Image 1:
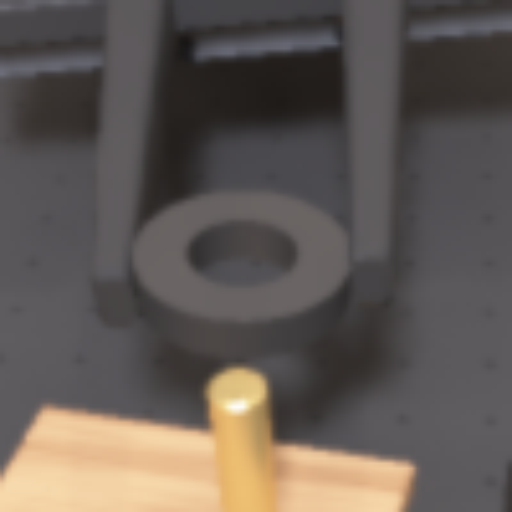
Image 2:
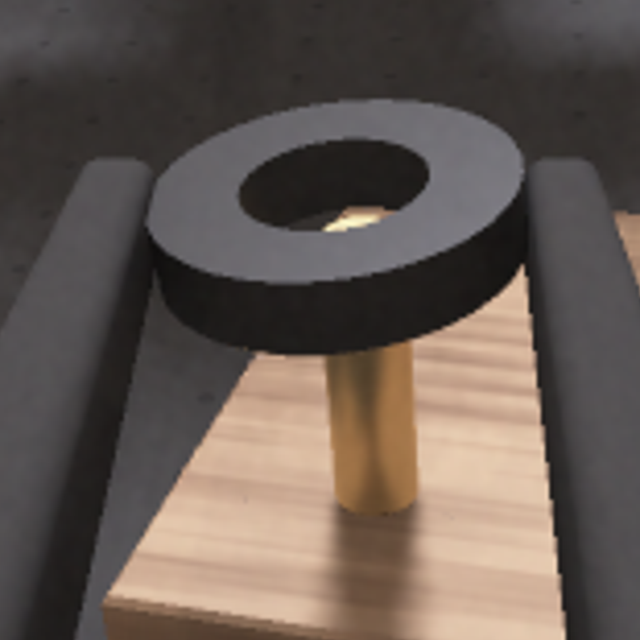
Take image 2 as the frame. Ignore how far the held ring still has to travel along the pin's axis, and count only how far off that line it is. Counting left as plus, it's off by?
1.7 mm
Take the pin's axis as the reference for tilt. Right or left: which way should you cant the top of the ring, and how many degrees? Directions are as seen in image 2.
Right, 4 degrees
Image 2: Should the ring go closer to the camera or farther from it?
Farther
